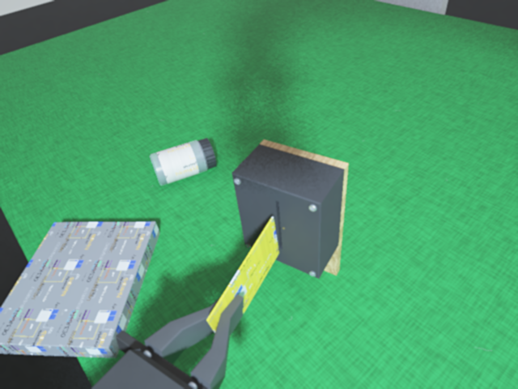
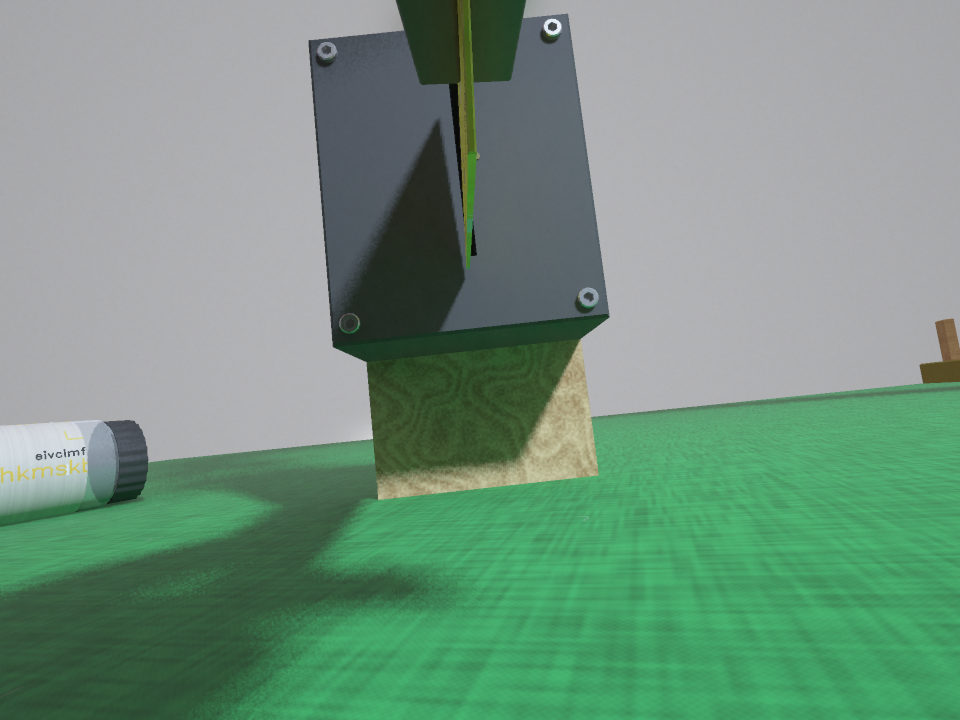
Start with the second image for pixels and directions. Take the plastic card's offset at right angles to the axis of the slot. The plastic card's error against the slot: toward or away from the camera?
Toward
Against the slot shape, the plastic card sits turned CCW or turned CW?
CW
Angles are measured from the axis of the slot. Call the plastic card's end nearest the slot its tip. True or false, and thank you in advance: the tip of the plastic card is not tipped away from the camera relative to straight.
False
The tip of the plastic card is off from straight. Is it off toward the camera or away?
away
